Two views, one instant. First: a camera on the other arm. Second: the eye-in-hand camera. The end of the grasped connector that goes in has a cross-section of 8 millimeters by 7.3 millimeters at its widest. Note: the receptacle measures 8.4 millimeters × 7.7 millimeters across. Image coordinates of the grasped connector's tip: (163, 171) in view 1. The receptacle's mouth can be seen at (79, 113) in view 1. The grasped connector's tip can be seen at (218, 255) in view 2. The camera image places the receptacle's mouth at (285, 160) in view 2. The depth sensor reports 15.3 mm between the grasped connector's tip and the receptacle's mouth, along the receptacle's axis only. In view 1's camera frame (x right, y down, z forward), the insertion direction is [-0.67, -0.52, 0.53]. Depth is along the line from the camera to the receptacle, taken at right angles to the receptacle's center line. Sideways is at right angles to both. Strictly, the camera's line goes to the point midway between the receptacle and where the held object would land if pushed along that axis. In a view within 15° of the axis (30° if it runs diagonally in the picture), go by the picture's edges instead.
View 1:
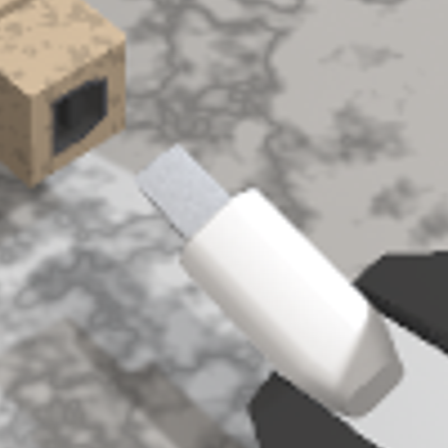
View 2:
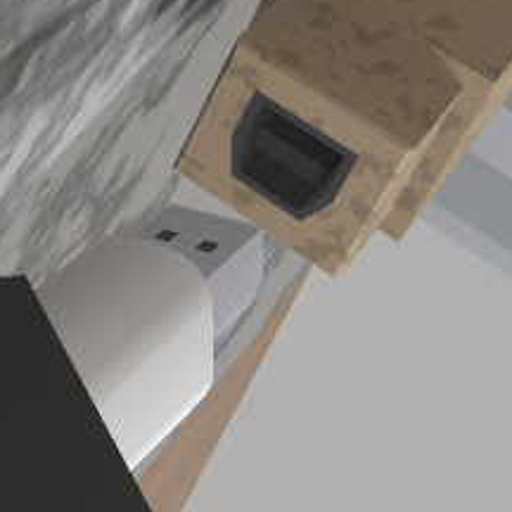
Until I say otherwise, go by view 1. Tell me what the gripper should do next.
Tilt the grasped connector's tail end 5.0° toward the top of the picture, pivoting on its leading end. Roll it 25.7° clockwise, as seen from its tail end. Shift the grasped connector 0.11 cm toward the bottom of the picture. Then push it straight in.
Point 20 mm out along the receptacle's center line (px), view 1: (183, 200)
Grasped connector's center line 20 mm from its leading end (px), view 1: (263, 274)
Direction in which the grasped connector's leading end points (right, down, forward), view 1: [-0.62, -0.59, 0.53]
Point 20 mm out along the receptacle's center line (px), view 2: (187, 269)
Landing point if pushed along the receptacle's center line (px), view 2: (291, 172)
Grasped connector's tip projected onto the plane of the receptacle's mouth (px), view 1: (83, 105)
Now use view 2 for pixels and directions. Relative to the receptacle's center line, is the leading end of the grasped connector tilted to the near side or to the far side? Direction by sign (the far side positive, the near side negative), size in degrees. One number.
3.6
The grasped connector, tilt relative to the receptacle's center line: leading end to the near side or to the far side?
Far side
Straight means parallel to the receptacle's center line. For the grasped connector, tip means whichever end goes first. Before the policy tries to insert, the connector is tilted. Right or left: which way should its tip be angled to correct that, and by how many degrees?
Left, 3.5 degrees
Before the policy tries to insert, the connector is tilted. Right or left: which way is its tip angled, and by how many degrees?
Right, 3.5 degrees
